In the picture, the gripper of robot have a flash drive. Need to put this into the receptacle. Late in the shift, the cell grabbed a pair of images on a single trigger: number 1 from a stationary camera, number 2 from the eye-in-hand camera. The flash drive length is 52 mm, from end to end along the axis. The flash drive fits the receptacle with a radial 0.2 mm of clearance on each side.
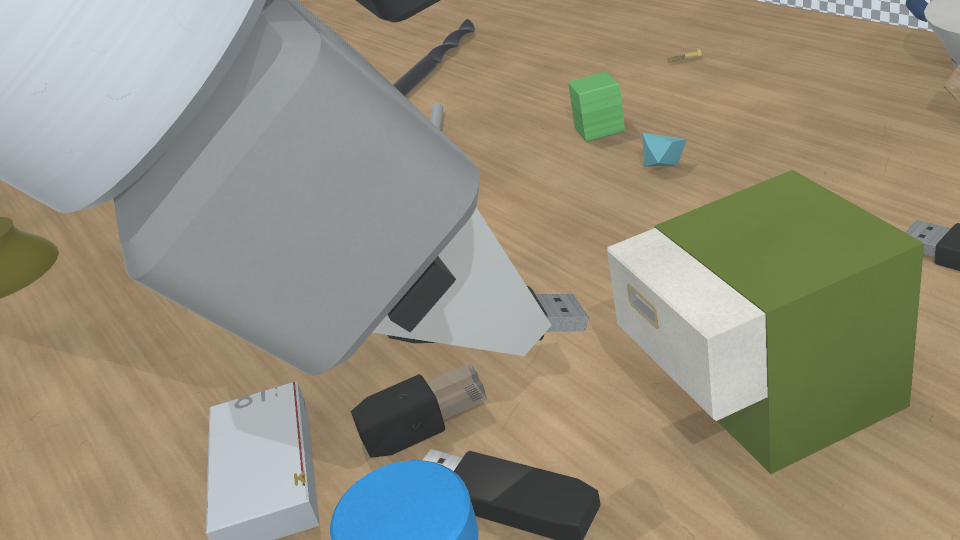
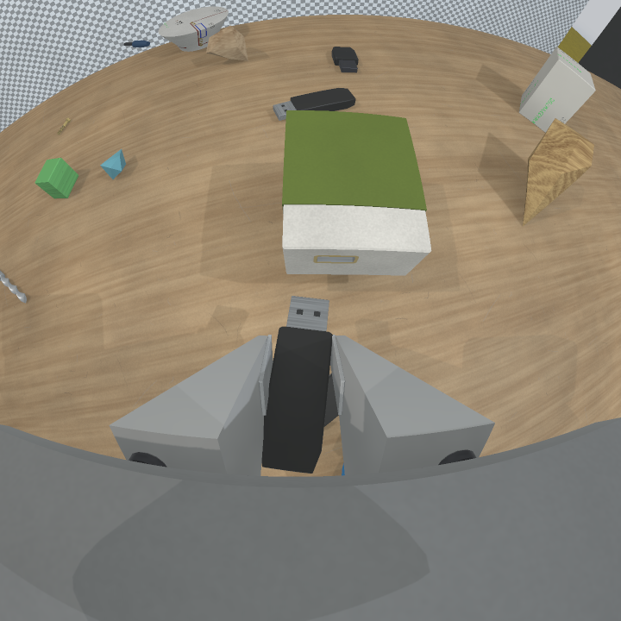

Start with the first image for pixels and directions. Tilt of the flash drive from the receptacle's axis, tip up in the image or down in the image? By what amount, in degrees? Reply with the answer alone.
down, 20°
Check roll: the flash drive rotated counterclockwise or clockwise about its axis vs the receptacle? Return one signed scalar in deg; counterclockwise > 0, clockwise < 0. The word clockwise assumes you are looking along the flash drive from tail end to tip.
0
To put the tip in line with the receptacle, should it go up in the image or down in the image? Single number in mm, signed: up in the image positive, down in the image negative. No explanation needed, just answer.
-5
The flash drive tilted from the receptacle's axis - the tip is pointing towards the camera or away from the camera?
away
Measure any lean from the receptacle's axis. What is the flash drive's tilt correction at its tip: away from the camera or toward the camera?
The tip needs 7° toward the camera.
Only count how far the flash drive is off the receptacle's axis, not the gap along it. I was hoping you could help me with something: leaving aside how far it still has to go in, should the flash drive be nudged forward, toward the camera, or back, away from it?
forward
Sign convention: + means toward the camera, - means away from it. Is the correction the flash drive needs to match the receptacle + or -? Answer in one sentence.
The correction is +.
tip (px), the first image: (579,312)
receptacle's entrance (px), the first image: (642,305)
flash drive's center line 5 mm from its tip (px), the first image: (561,312)
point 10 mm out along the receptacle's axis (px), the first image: (608,320)
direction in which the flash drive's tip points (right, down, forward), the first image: [0.96, 0.00, 0.29]
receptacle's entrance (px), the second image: (335,259)
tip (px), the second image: (310,301)
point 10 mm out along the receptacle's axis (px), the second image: (336,288)
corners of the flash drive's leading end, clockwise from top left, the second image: (291,295), (329,299), (328,307), (291,302)
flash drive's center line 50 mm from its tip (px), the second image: (288,464)
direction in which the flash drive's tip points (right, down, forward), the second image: [0.11, -0.85, 0.52]
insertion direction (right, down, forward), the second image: [-0.01, -0.98, 0.19]
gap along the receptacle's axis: 14 mm
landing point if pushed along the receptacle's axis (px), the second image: (309,260)
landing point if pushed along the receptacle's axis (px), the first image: (625,292)
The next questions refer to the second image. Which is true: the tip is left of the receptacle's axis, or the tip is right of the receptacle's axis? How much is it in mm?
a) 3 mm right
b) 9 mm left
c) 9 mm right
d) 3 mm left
b
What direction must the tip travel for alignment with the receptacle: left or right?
right
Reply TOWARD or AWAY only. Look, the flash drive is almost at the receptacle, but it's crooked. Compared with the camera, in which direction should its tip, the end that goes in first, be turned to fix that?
TOWARD
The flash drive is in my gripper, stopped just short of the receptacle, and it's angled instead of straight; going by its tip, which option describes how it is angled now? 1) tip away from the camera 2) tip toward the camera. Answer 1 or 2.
1
